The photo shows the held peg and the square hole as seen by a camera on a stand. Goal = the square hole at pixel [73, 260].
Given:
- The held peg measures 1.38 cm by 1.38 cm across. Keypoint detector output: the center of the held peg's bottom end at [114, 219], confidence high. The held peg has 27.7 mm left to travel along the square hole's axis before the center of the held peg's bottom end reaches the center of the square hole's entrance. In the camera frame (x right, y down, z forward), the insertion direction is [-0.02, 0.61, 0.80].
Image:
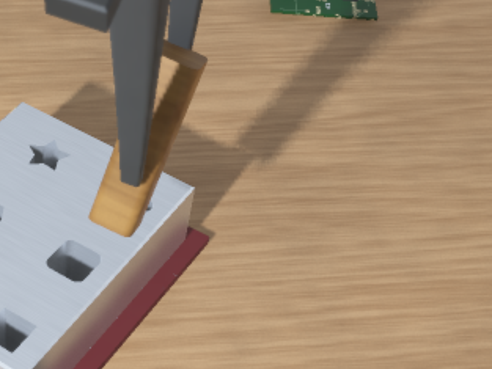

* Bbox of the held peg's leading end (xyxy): [85, 201, 143, 239]
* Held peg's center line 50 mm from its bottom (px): [177, 61]
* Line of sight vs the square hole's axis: 40.7°
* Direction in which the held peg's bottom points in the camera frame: [-0.29, 0.77, 0.56]
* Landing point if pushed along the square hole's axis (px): [108, 280]

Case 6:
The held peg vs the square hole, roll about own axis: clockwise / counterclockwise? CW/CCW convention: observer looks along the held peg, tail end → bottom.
Counterclockwise

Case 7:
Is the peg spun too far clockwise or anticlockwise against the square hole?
anticlockwise

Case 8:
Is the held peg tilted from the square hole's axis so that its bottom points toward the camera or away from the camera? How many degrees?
Toward, 17.8°

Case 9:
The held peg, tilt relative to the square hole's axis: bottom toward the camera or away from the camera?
Toward

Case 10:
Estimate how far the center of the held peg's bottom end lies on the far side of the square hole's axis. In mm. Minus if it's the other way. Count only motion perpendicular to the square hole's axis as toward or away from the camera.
-7.1

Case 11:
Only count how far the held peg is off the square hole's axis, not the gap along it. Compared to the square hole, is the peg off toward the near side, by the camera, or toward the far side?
Toward the near side, 7.1 mm.
